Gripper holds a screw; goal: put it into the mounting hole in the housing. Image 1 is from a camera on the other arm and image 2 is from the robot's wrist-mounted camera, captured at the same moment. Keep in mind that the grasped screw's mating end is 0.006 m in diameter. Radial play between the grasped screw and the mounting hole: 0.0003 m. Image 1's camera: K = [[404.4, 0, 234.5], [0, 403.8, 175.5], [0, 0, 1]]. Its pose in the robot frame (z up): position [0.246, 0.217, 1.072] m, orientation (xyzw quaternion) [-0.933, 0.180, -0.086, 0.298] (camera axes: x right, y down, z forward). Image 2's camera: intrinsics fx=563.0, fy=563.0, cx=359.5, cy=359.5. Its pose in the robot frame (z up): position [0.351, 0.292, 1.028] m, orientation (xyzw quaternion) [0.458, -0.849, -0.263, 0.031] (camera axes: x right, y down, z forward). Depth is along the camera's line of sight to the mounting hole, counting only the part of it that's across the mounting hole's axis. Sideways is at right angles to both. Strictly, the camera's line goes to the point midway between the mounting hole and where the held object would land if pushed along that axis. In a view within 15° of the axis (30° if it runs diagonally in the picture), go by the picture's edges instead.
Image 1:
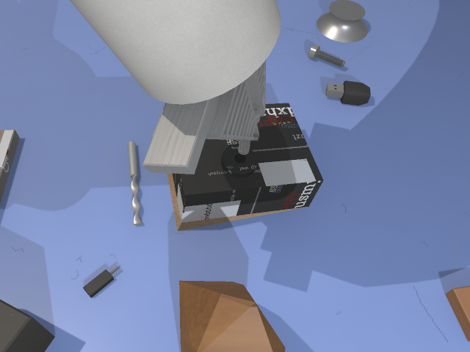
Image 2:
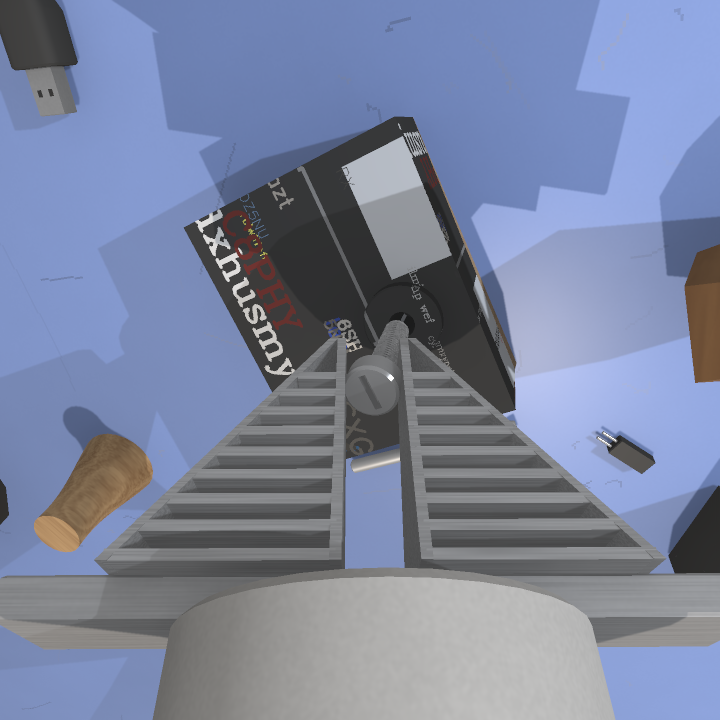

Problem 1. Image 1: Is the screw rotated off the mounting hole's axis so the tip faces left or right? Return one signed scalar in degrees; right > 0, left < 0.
5
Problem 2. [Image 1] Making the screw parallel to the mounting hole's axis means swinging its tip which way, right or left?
Left
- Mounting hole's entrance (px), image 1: [240, 158]
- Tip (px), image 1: [243, 150]
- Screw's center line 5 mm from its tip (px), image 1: [244, 144]
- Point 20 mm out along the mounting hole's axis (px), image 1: [246, 133]
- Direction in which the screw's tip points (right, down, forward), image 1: [-0.07, 0.62, 0.78]
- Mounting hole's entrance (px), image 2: [401, 324]
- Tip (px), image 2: [397, 330]
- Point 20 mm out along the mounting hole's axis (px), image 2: [386, 354]
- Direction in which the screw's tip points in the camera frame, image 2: [0.24, -0.46, 0.86]
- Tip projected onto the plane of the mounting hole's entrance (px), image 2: [401, 322]
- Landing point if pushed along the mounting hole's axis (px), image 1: [241, 158]
